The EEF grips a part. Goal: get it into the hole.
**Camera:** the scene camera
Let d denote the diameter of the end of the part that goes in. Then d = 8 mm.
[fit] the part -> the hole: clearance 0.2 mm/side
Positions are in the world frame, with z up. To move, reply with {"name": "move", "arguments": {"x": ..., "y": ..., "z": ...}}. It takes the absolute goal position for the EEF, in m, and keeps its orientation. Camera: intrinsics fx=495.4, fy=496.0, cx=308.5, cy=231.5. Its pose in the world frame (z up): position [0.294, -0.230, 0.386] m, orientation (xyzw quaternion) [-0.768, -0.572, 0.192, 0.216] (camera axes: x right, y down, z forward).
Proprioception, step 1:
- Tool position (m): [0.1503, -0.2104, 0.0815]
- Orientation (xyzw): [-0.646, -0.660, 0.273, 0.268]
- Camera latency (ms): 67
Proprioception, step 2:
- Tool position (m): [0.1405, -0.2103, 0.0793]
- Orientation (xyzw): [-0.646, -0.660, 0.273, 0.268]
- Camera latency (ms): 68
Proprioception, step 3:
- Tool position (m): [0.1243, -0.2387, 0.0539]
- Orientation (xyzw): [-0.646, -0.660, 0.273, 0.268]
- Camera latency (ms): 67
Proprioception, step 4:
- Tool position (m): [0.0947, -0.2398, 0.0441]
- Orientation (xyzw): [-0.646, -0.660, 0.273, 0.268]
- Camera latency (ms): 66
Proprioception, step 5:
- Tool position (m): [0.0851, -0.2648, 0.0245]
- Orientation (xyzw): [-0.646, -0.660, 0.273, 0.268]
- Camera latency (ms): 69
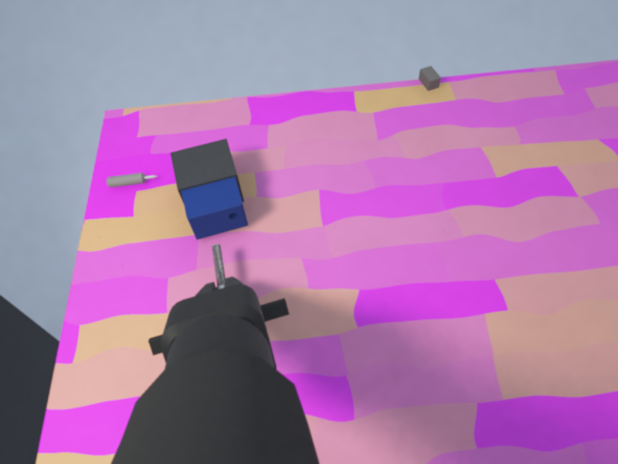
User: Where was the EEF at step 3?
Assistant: [0.1243, -0.2387, 0.0539]
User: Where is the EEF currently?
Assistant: [0.0851, -0.2648, 0.0245]
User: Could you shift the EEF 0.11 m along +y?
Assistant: {"name": "move", "arguments": {"x": 0.0851, "y": -0.1548, "z": 0.0245}}
